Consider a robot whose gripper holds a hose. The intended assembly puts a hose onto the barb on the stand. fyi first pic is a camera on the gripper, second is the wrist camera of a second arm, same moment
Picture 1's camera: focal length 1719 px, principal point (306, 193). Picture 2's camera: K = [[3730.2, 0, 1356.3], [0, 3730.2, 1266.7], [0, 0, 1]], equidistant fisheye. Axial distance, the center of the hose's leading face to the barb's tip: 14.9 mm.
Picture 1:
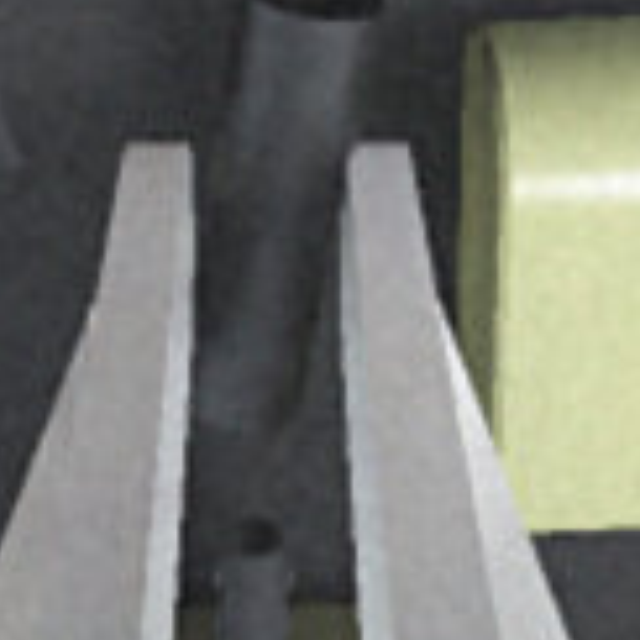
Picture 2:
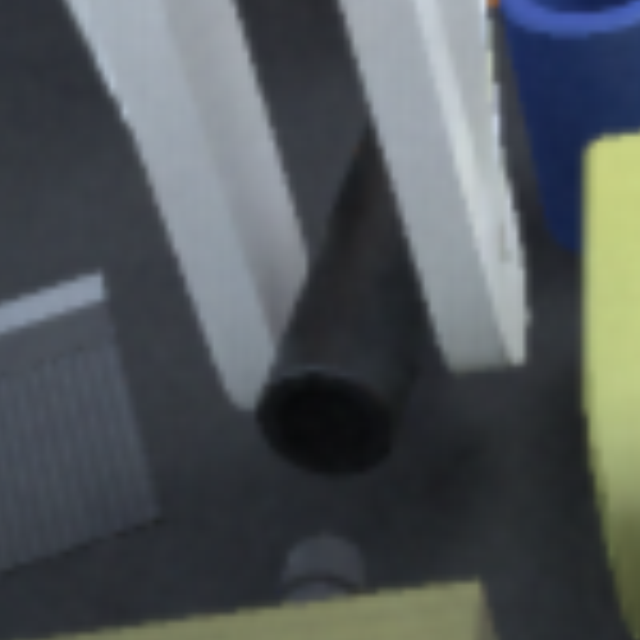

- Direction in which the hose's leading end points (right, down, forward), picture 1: [-0.17, 0.86, 0.48]
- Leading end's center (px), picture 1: (237, 395)
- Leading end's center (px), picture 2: (324, 424)
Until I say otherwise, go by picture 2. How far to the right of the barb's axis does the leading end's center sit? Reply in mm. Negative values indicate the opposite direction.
-1.4
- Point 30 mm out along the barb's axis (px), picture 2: (363, 294)
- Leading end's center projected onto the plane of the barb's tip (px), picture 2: (305, 564)
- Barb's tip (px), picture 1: (254, 537)
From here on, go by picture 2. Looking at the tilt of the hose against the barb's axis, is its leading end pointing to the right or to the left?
Left
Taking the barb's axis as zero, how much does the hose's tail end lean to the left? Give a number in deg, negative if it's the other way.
-8.1
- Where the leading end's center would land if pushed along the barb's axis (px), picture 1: (237, 540)
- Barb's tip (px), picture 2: (326, 564)
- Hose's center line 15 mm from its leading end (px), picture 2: (372, 293)
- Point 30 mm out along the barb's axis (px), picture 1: (257, 230)
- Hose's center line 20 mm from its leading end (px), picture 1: (278, 177)
